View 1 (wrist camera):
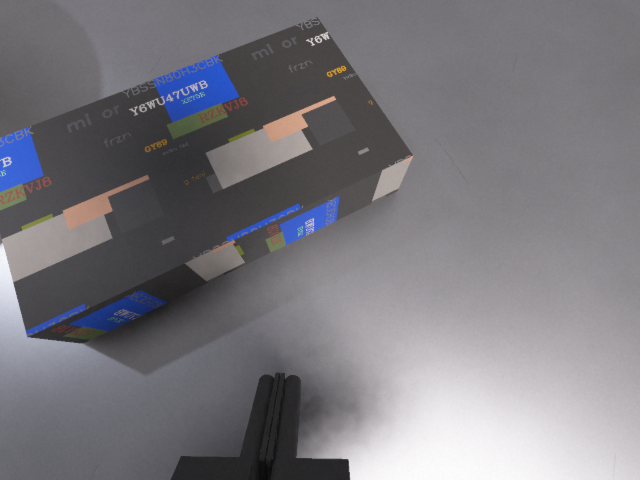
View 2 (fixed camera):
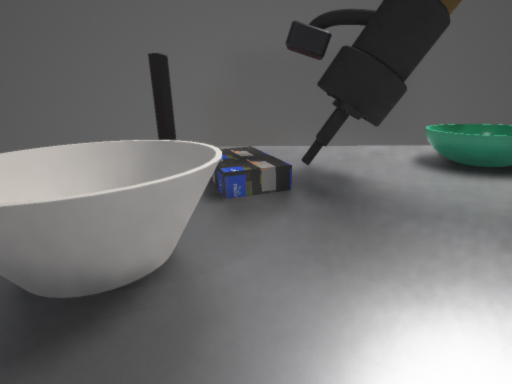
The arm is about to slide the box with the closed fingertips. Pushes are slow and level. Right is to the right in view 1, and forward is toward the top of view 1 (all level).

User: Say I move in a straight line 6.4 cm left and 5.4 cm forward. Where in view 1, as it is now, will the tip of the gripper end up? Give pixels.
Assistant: (92, 210)

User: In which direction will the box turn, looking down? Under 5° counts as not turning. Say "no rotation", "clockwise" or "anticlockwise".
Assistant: clockwise

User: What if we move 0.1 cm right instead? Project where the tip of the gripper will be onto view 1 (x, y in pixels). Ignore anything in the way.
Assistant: (284, 387)
